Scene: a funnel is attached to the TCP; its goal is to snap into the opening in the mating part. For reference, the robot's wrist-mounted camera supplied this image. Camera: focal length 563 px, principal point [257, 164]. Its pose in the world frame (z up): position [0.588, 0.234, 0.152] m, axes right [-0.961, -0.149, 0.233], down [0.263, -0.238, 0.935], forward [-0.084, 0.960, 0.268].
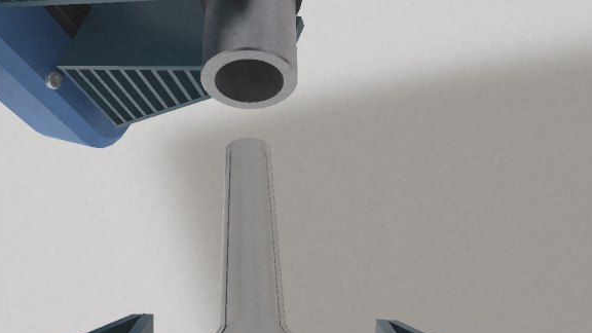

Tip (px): [248, 149]
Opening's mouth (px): [249, 81]
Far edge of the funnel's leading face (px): [247, 161]
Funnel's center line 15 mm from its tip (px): [250, 230]
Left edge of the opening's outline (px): [214, 81]
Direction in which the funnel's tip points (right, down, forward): [-0.03, -0.87, 0.49]
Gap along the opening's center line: 18.9 mm
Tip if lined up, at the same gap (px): [247, 164]
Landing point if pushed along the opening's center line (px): [249, 64]
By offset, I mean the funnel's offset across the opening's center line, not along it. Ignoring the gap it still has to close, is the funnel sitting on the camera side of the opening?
Yes
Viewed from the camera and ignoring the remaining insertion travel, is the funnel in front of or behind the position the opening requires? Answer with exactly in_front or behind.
in_front
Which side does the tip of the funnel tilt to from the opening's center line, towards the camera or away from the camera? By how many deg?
0°
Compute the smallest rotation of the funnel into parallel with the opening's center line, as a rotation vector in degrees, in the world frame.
[1, 2, 2]
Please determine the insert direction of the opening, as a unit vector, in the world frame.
[-0.28, 0.68, -0.67]
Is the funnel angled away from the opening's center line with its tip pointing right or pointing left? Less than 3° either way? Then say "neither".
neither
